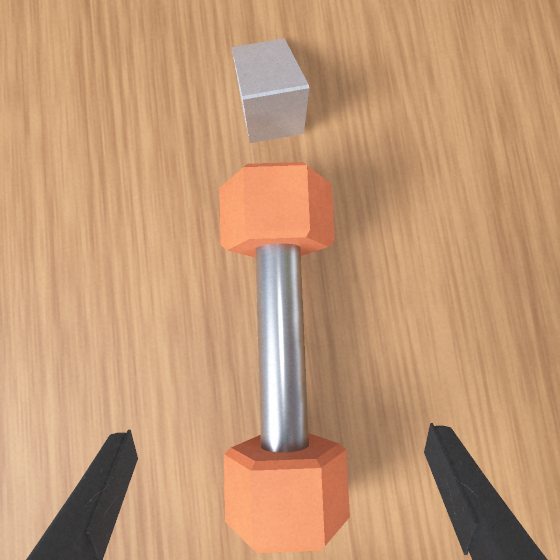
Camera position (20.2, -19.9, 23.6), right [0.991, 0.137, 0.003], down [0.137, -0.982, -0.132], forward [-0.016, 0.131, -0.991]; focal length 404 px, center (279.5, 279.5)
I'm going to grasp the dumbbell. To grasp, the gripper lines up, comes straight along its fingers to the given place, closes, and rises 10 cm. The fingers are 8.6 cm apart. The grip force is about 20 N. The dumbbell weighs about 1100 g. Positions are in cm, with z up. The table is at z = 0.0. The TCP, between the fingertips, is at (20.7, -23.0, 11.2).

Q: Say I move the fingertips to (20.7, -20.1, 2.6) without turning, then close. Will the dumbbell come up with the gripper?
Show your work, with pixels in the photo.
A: Open fingertips: (204, 342) and (370, 338)
Their height above the table: 2.6 cm
Way in: clear.
The fingers overlap it by 1.9 cm from their tips.
Width at the pads: 2.3 cm
Once gripped, the pads press on it head-on.
Weight: about 1100 g
Center of mass: (281, 343)
The pads can hold that.
Answer: Yes

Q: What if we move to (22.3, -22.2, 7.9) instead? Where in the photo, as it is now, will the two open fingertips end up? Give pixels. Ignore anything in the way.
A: (209, 405) and (437, 400)

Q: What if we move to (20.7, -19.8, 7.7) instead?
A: (181, 334) and (401, 330)

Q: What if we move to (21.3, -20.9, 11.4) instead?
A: (164, 375) and (454, 369)

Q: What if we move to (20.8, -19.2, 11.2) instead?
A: (160, 316) and (440, 310)

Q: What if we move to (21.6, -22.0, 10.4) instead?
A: (177, 409) and (447, 404)

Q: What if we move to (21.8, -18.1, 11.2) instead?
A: (196, 285) and (473, 279)
